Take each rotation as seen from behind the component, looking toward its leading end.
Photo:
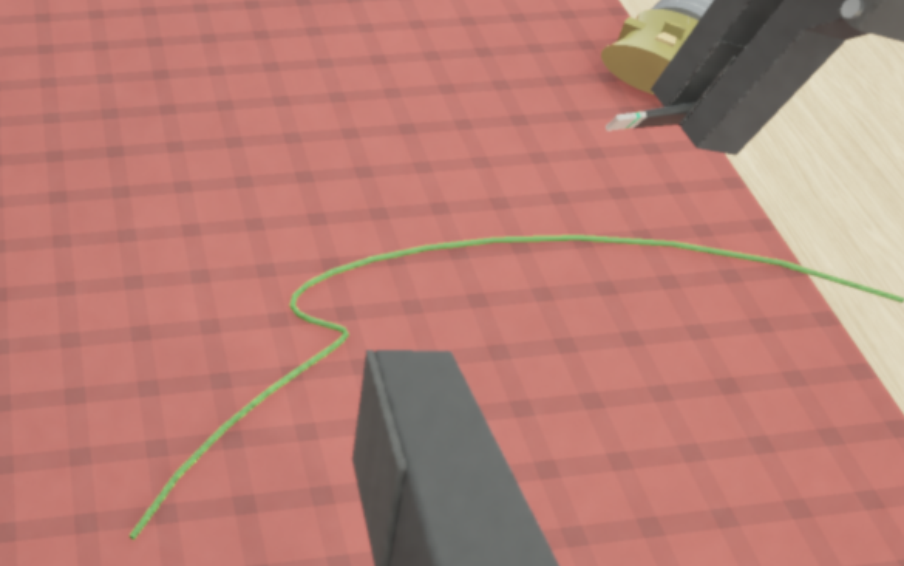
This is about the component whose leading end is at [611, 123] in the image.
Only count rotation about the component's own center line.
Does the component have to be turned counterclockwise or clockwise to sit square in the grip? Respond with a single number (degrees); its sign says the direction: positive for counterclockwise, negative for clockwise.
-26.0
